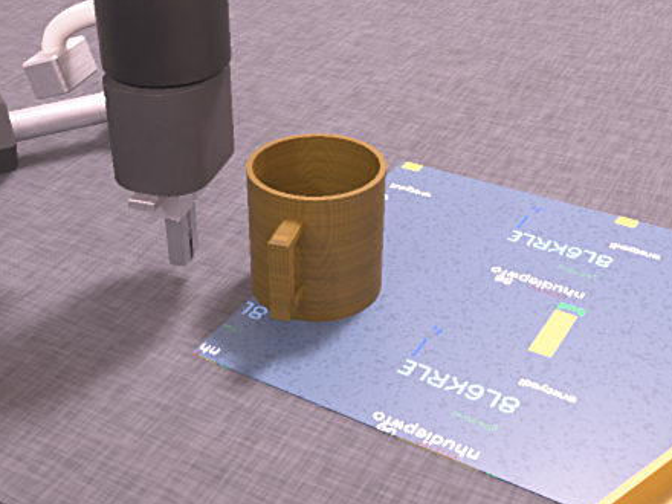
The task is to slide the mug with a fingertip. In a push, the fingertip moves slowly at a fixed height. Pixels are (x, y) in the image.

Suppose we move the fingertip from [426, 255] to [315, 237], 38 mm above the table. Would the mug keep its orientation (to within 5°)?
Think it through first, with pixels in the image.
In the image, it goes mostly left.
The center of mass is at [313, 240].
The push's line passes through the center of mass.
Pushing left, through the center of mass, slides it with almost no turn.
Answer: Yes
